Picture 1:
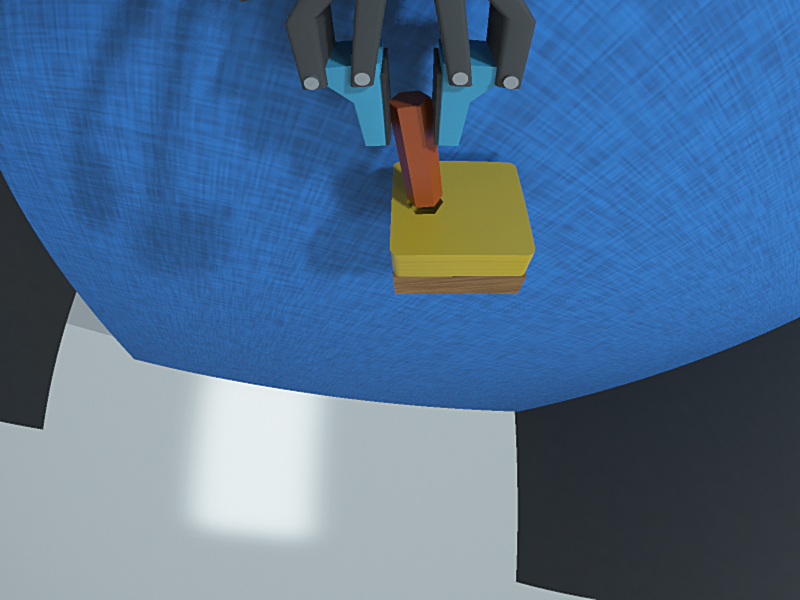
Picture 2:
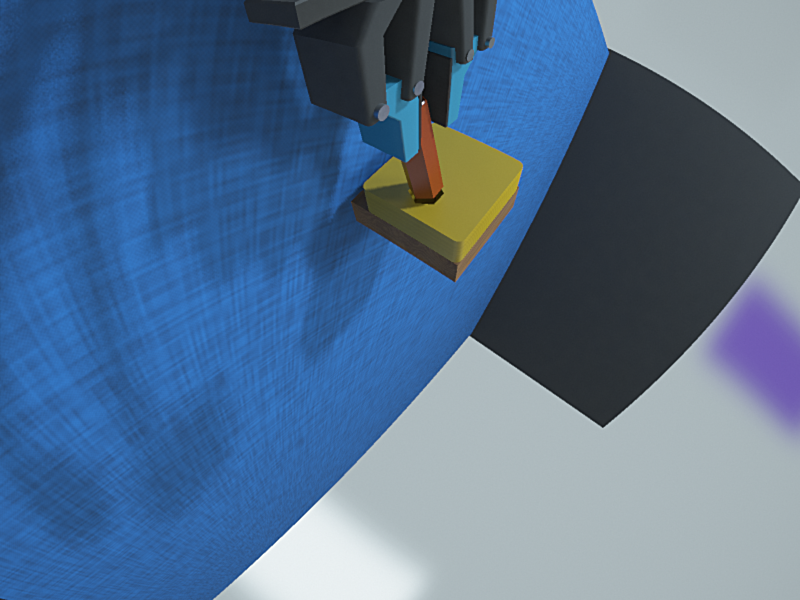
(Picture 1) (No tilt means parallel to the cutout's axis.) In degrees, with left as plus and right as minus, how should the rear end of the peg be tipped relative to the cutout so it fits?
-6°

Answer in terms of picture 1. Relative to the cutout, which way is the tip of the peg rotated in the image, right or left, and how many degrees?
Right, 6 degrees

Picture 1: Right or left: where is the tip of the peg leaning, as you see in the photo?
right

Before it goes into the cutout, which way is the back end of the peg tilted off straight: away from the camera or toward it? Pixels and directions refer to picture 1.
The back end is tilted 6° away from the camera.
